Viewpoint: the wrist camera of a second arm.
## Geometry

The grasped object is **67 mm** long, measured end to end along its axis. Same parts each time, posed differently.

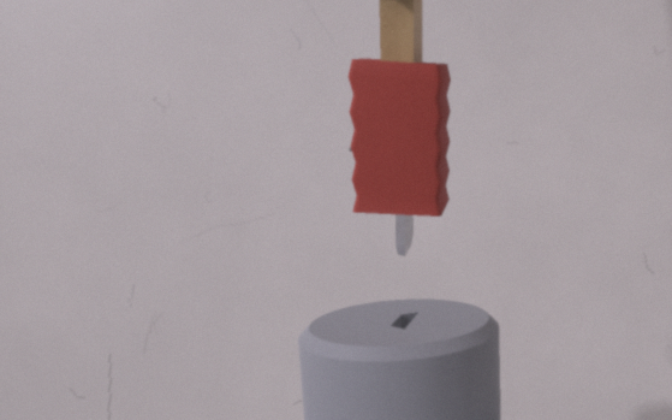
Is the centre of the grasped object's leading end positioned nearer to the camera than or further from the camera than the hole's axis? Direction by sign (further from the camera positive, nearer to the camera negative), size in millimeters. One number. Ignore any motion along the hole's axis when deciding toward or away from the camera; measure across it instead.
+3
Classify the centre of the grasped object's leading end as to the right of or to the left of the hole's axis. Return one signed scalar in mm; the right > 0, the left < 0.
+1
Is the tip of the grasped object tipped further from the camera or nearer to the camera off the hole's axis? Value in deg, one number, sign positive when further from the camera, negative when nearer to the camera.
+8
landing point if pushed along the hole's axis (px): [407, 315]

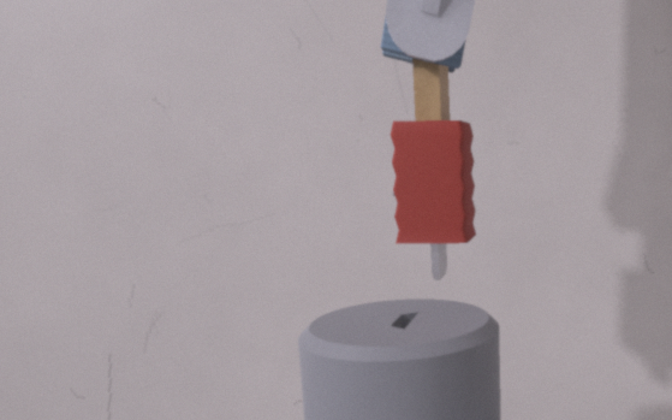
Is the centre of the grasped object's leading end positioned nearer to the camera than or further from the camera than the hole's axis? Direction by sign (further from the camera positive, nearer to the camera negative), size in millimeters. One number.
+23
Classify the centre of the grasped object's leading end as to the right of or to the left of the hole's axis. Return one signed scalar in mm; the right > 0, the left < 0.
+7
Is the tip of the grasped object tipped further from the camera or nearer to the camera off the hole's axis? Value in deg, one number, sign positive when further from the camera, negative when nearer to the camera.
-1
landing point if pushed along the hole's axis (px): [439, 290]

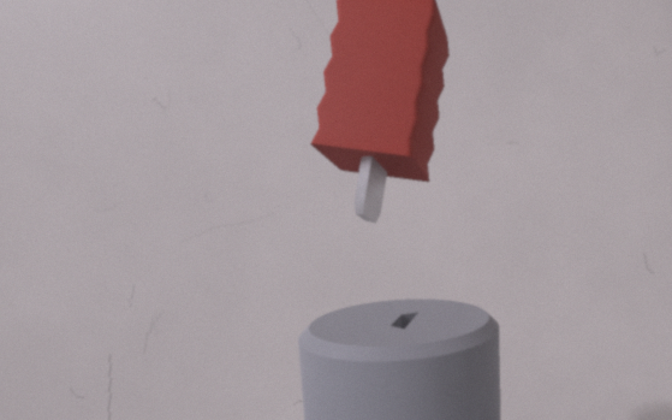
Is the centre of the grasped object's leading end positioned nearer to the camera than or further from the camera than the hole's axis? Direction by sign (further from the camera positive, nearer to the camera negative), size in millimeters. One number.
-15
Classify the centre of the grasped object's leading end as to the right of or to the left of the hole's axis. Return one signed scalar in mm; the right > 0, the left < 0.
-5
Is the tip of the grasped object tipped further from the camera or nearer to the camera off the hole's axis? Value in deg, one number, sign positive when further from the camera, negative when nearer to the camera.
-15
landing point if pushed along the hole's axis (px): [372, 347]

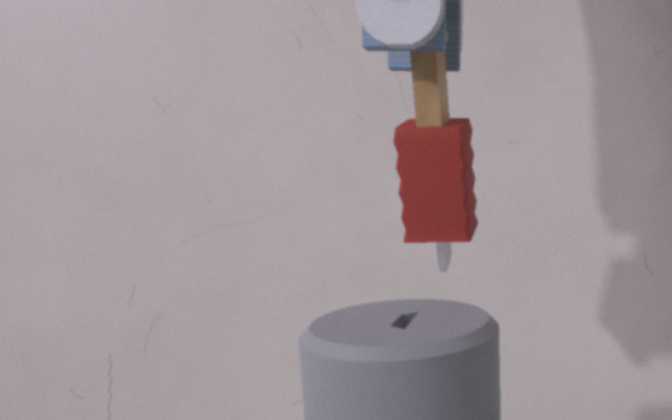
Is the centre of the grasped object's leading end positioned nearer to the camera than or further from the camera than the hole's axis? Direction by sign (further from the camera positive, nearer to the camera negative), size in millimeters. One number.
+32
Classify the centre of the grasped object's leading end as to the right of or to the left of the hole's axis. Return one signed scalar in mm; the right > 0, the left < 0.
+9
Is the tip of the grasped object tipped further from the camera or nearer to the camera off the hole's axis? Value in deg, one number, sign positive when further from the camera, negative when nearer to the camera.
+10
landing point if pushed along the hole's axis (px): [445, 280]
